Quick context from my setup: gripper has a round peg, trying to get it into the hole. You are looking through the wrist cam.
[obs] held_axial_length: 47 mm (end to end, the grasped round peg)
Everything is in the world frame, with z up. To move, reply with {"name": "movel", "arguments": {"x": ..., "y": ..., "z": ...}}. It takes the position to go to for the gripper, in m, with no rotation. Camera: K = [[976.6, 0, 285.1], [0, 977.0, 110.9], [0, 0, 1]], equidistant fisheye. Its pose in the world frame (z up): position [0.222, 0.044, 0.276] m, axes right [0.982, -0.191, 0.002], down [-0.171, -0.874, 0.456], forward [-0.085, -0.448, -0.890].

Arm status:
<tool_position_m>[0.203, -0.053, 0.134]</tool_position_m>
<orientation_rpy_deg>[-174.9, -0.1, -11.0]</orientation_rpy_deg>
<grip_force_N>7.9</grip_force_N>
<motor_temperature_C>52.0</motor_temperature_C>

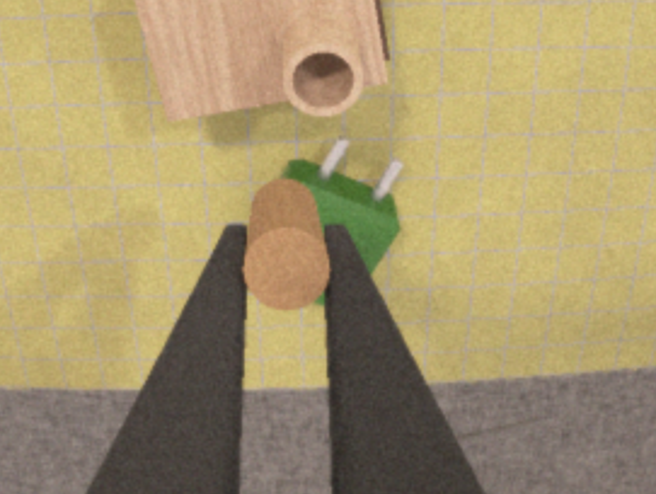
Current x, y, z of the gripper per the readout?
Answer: [0.203, -0.053, 0.134]

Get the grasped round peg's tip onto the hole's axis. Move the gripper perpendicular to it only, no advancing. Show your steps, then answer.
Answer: Now at [0.203, -0.053, 0.134]
Move by [0.011, 0.007, 0.000]
x: 0.203 + 0.011 = 0.214
y: -0.053 + 0.007 = -0.046
z: 0.134 + 0.000 = 0.134
Answer: {"name": "movel", "arguments": {"x": 0.214, "y": -0.046, "z": 0.134}}
